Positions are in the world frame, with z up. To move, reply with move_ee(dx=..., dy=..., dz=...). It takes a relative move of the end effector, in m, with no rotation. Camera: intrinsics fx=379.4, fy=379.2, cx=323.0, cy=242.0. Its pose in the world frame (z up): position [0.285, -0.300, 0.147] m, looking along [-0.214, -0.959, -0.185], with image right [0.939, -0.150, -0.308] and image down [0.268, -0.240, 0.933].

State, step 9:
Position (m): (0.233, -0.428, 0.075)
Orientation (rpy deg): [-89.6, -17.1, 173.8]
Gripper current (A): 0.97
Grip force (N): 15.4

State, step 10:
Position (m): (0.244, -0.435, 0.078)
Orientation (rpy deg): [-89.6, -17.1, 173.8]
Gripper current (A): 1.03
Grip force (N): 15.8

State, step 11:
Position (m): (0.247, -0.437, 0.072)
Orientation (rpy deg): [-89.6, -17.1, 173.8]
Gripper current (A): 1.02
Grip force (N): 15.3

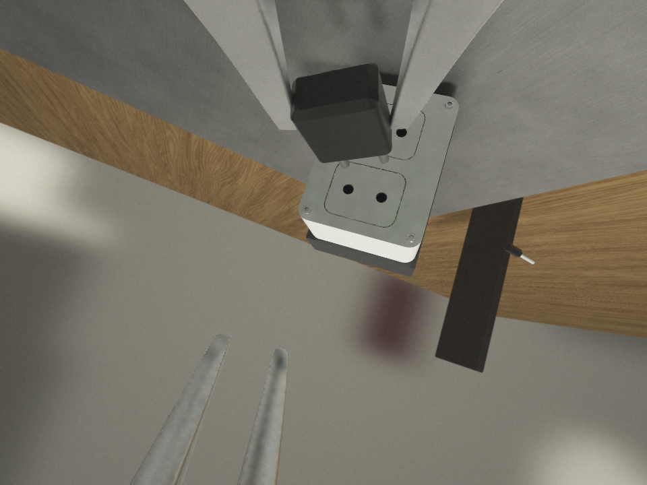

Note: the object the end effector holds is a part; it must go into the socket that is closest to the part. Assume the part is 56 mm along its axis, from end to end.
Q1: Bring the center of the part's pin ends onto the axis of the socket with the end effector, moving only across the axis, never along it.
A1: move_ee(dx=0.000, dy=0.000, dz=0.004)
